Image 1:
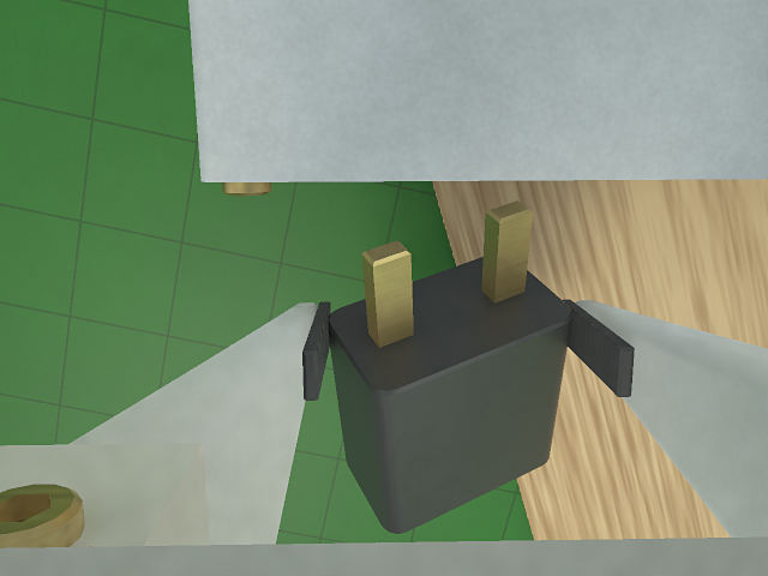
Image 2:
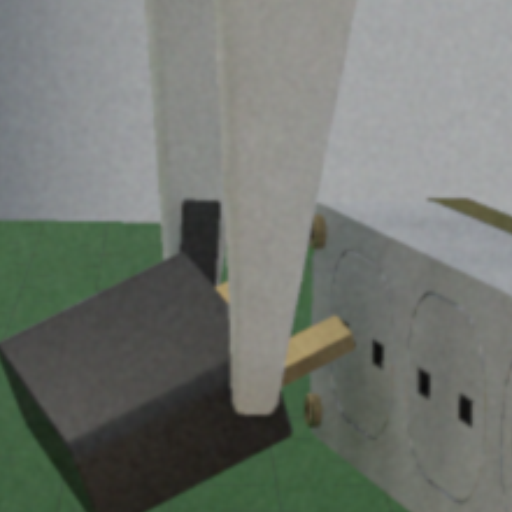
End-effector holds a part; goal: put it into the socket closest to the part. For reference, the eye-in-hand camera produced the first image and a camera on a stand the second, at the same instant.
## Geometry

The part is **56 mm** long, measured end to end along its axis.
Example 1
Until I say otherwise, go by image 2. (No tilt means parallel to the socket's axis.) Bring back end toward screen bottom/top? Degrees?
Toward screen top, 25°
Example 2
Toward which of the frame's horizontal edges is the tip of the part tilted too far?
Toward the top edge
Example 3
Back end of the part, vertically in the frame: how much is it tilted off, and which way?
25°, down
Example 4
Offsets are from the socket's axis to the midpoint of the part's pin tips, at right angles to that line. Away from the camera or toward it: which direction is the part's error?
Toward the camera.
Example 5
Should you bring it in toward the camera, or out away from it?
Out away from it
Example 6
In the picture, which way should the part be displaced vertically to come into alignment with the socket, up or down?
Down
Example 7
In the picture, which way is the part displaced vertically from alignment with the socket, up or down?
Up
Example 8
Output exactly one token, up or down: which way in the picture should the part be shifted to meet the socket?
down
